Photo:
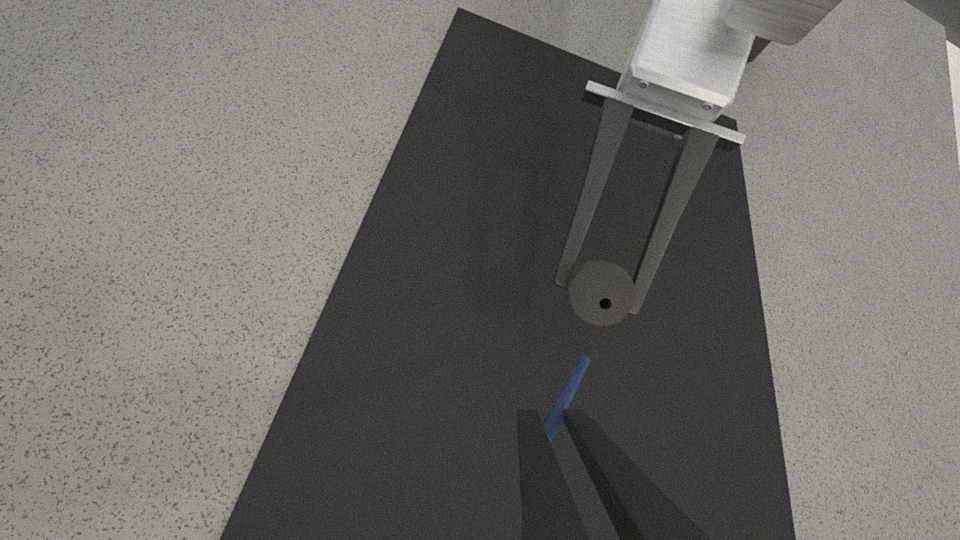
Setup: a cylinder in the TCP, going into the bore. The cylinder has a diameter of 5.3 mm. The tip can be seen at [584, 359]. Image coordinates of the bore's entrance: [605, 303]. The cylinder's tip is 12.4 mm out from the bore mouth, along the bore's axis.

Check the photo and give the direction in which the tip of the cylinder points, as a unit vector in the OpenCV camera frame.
[0.43, -0.22, 0.88]
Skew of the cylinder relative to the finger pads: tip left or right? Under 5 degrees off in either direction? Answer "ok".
Right
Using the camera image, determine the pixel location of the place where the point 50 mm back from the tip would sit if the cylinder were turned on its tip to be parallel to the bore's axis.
[605, 402]
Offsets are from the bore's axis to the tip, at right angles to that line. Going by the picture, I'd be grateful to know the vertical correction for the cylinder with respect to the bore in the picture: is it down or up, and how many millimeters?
Up, 24 mm
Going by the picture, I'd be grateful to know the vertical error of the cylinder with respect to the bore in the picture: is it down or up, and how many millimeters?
Down, 24 mm
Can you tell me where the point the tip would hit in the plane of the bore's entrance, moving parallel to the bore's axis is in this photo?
[580, 352]
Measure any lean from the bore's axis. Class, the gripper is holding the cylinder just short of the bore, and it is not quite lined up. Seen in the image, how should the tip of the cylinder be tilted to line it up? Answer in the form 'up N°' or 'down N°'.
down 9°
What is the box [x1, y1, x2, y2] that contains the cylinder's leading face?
[578, 354, 590, 365]
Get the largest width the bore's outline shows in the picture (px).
12 px
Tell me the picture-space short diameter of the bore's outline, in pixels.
12 px
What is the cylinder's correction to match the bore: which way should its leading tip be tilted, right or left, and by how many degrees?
Left, 19 degrees
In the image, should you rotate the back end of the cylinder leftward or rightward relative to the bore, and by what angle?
Rightward, 19°
